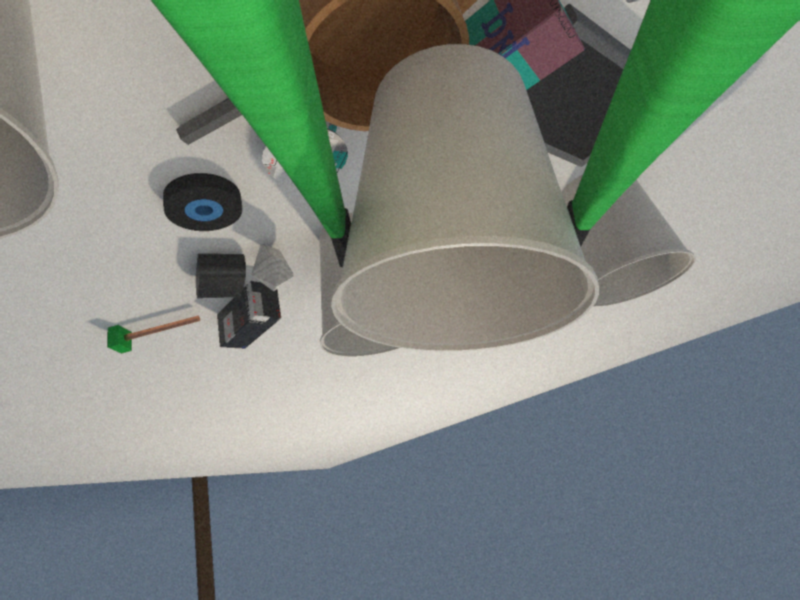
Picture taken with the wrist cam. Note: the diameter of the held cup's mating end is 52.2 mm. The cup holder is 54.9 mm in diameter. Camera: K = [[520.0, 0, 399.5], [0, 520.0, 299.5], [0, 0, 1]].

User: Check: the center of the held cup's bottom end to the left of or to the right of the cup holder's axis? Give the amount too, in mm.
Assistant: right, 17.0 mm

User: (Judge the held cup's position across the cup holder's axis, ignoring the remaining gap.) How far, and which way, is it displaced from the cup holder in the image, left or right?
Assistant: 17.0 mm right

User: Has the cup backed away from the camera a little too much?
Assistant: Yes

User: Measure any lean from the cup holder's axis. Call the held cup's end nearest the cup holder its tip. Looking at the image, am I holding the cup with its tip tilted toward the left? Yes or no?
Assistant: No

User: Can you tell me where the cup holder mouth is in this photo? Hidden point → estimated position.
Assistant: [383, 67]

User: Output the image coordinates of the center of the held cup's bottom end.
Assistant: [448, 108]

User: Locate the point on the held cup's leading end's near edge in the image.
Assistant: [434, 46]

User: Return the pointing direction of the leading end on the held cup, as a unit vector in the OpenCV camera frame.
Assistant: [-0.01, -0.91, 0.41]

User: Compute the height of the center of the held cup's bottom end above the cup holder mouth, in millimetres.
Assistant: 14.2 mm

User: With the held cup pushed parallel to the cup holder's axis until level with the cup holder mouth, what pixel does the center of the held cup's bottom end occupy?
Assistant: [438, 79]

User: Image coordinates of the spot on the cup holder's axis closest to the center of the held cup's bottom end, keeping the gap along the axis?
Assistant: [392, 97]

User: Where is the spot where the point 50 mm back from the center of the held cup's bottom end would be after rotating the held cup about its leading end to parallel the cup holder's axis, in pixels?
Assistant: [489, 228]
